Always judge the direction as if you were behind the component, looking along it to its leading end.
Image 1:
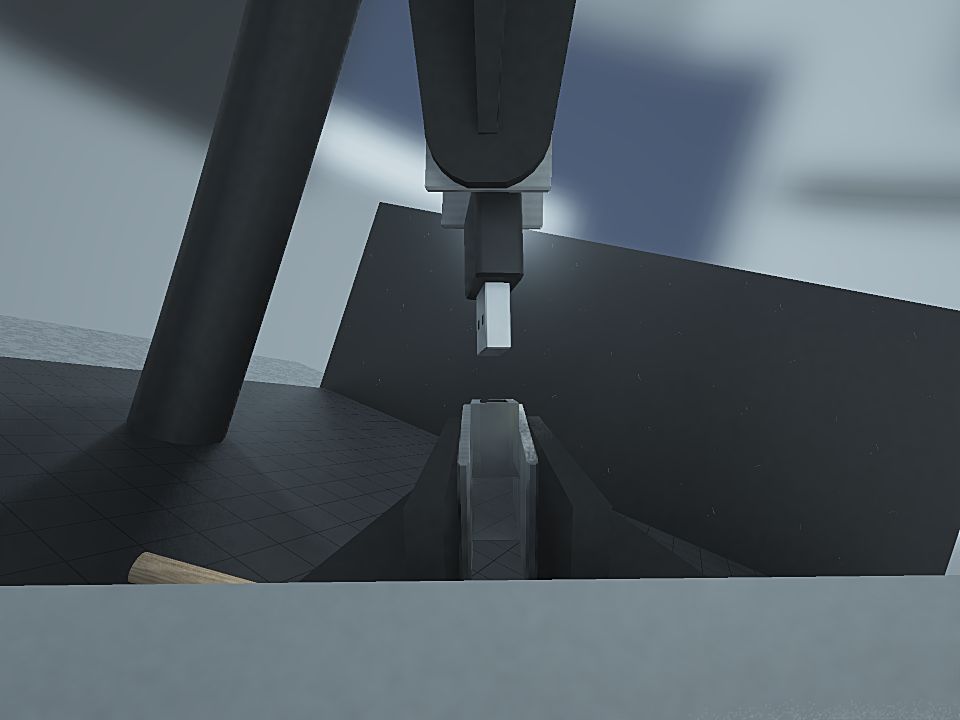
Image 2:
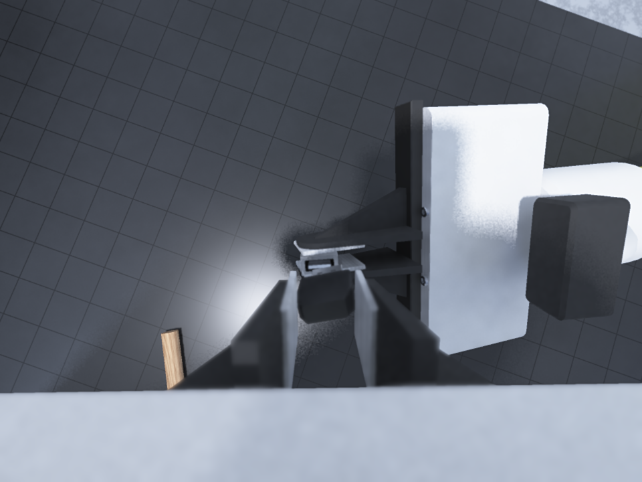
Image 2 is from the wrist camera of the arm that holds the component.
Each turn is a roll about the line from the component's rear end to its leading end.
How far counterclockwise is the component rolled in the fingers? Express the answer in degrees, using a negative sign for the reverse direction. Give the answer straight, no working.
12
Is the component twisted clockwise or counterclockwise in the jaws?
counterclockwise
